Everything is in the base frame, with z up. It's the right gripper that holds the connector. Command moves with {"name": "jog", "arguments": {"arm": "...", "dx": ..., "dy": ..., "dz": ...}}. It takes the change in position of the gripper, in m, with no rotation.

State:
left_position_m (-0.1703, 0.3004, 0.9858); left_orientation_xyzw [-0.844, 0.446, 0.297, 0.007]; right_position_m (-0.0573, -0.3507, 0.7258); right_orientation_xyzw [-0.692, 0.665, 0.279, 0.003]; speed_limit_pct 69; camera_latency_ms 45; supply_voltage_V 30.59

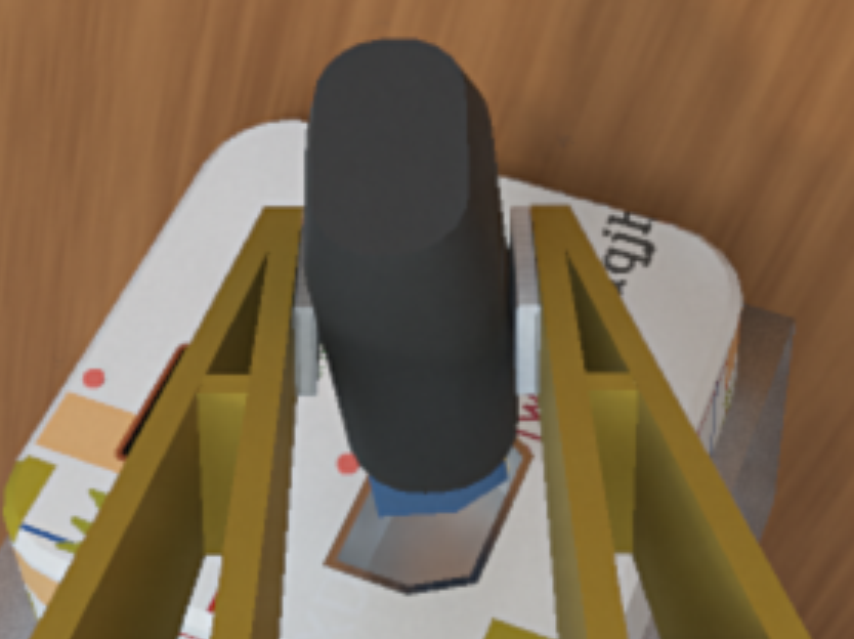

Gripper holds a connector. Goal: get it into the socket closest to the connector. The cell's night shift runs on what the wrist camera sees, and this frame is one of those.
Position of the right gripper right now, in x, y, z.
(-0.0573, -0.3507, 0.7258)

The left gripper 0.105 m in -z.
{"name": "jog", "arguments": {"arm": "left", "dx": 0.0000, "dy": 0.0000, "dz": -0.1050}}

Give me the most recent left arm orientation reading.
[-0.844, 0.446, 0.297, 0.007]
